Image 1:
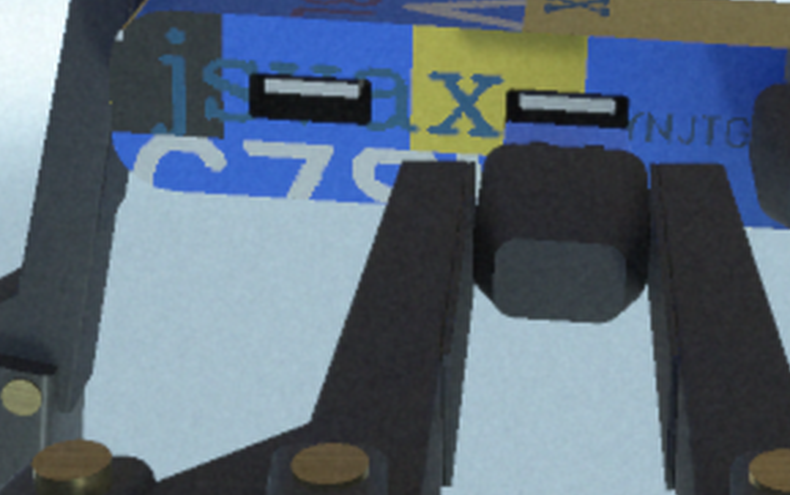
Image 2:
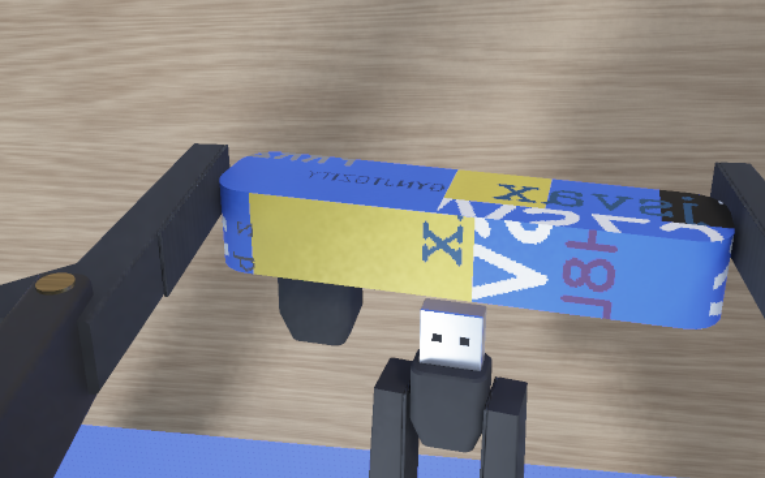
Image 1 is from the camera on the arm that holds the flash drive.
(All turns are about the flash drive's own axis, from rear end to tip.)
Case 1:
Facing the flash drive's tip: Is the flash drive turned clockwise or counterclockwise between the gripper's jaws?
Counterclockwise
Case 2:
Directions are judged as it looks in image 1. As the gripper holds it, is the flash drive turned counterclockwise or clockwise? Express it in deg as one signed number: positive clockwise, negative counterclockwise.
3
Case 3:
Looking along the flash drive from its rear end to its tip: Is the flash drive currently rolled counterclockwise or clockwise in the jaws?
Clockwise
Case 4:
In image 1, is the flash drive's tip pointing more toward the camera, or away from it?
Away
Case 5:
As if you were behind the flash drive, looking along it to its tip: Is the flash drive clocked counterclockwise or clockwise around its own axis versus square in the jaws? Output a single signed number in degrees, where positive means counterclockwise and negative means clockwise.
-3
